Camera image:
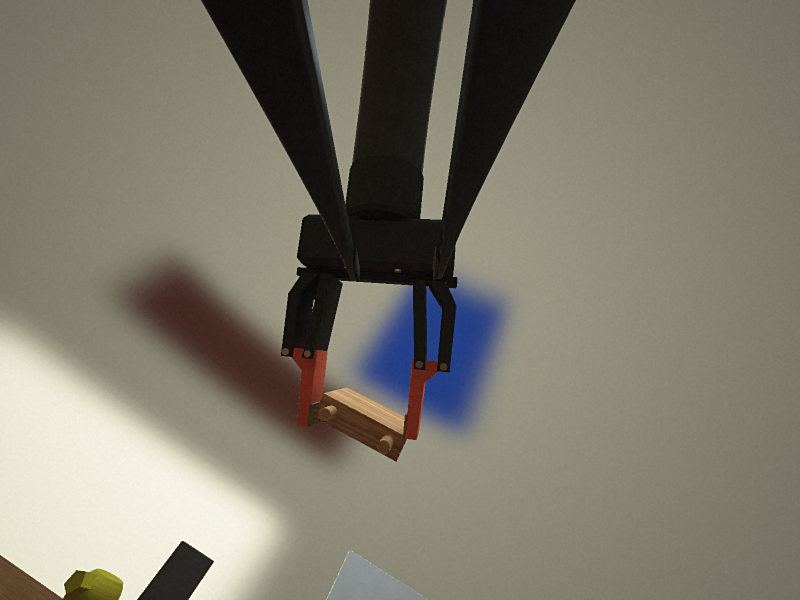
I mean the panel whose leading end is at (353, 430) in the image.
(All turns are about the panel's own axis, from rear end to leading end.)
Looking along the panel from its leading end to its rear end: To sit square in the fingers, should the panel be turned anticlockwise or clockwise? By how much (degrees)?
20° anticlockwise

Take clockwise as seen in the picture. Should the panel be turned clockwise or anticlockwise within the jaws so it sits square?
anticlockwise

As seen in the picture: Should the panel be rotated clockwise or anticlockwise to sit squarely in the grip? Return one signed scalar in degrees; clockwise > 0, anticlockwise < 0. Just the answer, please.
-20

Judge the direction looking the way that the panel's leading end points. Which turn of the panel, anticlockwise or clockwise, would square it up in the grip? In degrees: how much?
20° clockwise
